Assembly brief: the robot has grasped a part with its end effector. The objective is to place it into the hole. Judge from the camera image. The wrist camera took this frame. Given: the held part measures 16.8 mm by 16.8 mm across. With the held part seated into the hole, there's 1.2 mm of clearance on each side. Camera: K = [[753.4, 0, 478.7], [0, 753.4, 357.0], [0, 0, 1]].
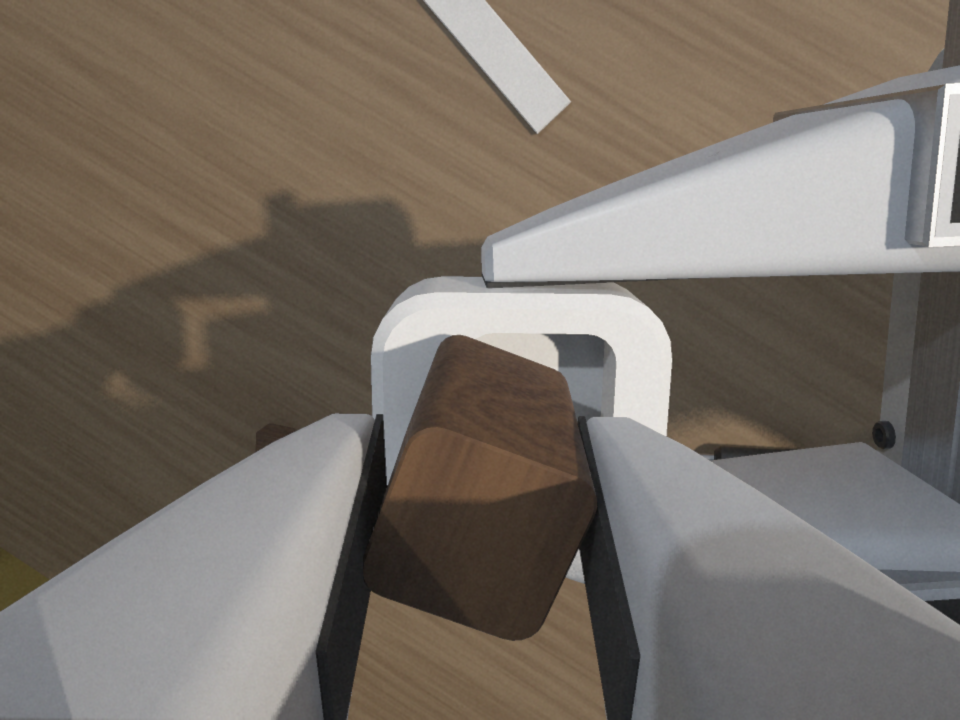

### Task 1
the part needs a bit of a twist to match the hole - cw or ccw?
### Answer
ccw
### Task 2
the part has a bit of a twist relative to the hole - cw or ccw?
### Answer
cw
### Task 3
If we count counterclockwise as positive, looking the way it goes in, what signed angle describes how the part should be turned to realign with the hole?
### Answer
20°
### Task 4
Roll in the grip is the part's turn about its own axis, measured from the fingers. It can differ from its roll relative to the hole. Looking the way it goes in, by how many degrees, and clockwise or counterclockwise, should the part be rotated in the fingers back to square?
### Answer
It should be rotated 20° counterclockwise back to square.
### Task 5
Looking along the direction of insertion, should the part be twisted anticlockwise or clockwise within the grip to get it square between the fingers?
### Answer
anticlockwise
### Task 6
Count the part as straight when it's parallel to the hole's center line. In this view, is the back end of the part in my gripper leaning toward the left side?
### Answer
Yes
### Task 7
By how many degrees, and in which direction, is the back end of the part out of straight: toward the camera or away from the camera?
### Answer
2°, away from the camera
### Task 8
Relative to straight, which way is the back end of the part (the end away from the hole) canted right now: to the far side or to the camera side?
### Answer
Far side
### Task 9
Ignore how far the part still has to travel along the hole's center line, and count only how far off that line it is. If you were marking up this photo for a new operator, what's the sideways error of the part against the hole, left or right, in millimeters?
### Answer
Left, 7 mm
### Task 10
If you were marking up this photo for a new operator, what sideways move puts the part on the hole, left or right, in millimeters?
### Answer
Right, 7 mm
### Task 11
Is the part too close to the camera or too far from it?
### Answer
Too close
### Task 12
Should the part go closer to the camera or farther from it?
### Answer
Farther
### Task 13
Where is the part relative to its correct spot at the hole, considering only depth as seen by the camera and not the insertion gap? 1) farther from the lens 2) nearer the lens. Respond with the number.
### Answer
2
